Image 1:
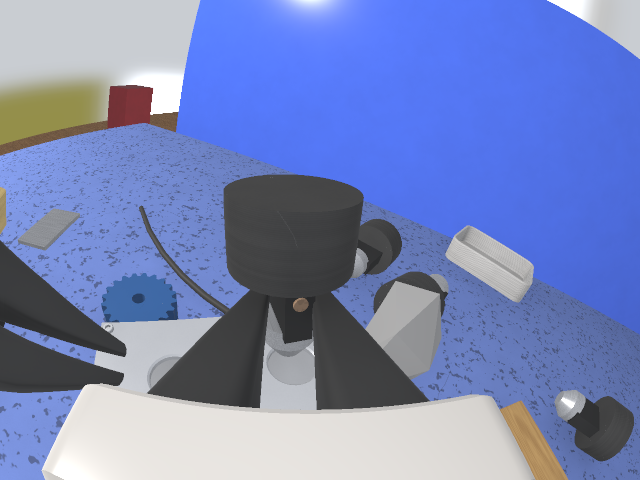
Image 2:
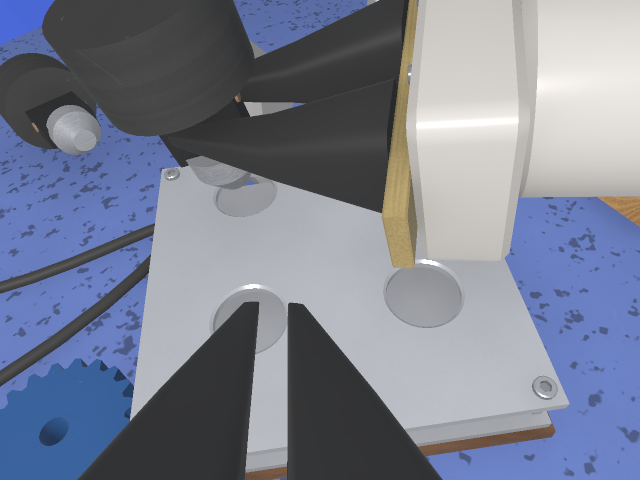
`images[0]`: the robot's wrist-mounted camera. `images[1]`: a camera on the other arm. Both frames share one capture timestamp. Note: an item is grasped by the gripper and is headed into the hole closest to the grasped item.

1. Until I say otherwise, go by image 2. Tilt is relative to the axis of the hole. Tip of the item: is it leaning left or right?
Right.
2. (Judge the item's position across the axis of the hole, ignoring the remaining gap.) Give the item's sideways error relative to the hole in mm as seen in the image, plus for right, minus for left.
-2 mm
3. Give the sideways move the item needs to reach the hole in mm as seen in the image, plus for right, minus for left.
+2 mm
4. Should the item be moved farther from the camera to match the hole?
Yes
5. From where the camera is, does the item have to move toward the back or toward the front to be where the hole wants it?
back
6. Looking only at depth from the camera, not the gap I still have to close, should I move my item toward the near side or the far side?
Toward the far side.
